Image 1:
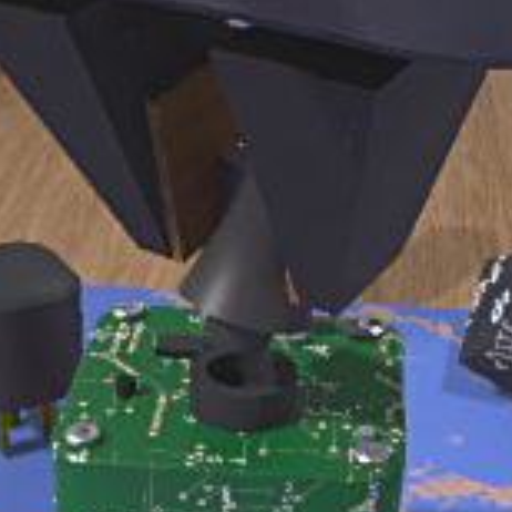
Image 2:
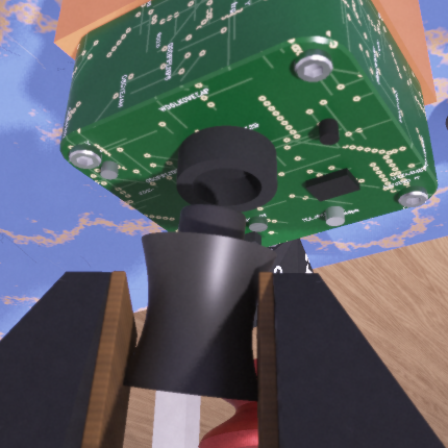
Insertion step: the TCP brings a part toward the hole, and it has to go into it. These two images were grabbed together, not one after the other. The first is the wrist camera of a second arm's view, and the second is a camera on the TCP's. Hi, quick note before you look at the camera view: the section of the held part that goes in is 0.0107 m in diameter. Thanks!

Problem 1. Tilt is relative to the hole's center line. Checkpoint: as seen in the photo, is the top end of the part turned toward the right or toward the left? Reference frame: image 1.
right
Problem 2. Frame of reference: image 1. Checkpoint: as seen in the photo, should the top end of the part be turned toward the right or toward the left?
left
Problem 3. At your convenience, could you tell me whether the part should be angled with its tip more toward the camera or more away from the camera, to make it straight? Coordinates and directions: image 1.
Away
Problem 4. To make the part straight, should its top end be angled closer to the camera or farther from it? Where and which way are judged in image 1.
It should be angled closer to the camera.
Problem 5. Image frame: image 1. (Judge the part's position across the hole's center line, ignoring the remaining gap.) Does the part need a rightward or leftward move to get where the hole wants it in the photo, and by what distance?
Rightward, 1.6 mm
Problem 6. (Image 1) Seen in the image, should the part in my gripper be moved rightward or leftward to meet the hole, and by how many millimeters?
Rightward, 1.6 mm
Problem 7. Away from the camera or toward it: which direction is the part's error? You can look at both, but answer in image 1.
Toward the camera.
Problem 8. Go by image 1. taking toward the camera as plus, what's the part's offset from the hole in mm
+5.3 mm
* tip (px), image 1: (234, 340)
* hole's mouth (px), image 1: (243, 369)
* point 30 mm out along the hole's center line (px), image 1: (248, 197)
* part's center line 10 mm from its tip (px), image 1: (252, 281)
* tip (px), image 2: (214, 212)
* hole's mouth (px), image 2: (226, 187)
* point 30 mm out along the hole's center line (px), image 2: (223, 354)
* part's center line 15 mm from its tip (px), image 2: (201, 305)
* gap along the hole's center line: 8.2 mm
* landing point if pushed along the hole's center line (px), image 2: (215, 171)
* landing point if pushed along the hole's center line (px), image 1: (233, 385)
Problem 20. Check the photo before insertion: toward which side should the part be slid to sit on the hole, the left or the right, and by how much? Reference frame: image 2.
The right, 2.1 mm
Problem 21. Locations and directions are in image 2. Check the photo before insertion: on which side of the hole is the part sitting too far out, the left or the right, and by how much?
The left, 2.1 mm
